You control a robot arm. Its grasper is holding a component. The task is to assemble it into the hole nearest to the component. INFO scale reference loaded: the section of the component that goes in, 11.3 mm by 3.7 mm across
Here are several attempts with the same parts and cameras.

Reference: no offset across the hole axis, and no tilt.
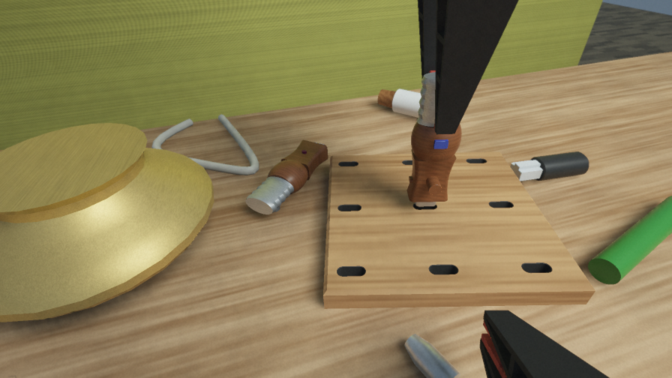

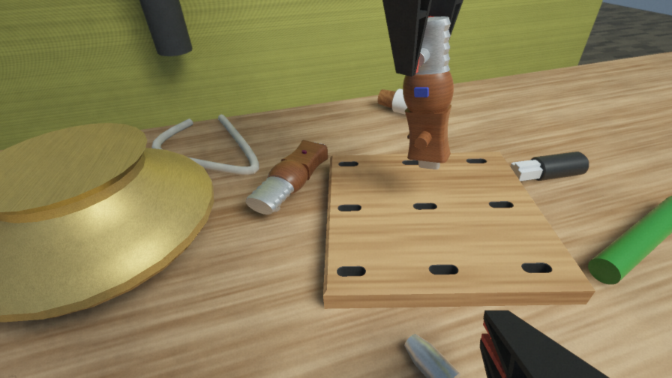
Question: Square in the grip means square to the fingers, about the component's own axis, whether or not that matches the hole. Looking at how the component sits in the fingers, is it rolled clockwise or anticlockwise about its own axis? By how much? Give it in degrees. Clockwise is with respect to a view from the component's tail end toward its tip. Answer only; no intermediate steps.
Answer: anticlockwise, 11°

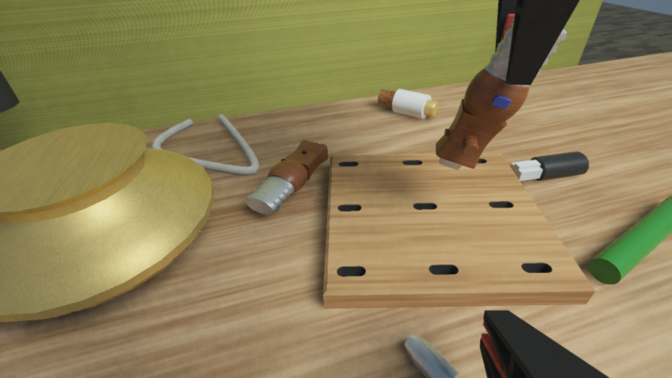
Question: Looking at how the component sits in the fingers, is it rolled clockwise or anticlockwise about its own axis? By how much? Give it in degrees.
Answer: anticlockwise, 1°
